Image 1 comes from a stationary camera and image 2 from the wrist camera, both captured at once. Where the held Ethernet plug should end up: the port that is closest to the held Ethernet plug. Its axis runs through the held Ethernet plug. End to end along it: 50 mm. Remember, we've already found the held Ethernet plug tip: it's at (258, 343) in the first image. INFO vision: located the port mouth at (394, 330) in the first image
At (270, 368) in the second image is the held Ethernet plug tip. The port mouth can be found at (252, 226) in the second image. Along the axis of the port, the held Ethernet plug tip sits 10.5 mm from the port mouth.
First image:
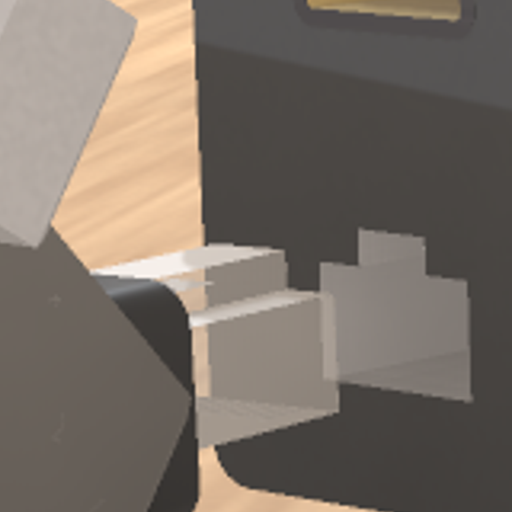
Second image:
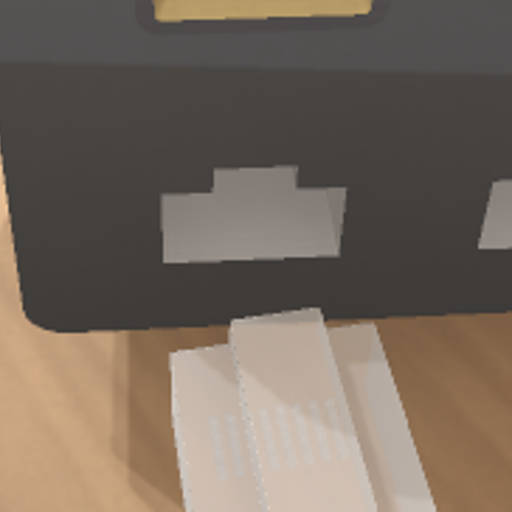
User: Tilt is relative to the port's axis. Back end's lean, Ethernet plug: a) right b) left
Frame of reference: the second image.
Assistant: a
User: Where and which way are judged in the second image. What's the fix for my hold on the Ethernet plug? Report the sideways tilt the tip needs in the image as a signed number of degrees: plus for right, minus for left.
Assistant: 6°
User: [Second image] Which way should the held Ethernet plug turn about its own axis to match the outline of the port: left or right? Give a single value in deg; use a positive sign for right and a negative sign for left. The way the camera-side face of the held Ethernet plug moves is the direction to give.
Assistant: 0
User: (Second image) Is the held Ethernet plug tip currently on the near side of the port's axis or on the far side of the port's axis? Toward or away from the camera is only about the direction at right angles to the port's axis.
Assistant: Near side
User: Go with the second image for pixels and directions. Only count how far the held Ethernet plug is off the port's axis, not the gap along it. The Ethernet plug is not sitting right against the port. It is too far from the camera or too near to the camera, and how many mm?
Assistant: Too near to the camera, by 0.8 mm.
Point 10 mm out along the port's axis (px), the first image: (265, 356)
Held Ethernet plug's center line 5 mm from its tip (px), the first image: (197, 358)
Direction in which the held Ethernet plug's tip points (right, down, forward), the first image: [0.51, -0.19, 0.84]
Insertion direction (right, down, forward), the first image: [0.60, -0.17, 0.78]
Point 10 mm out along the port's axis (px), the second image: (269, 367)
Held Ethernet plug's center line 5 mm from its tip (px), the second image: (290, 455)
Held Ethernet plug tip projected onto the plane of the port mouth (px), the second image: (253, 218)
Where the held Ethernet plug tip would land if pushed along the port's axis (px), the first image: (394, 317)
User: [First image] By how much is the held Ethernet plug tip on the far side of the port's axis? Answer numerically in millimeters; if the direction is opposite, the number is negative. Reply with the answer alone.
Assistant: -0.2
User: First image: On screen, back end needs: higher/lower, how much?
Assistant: Higher, 2°
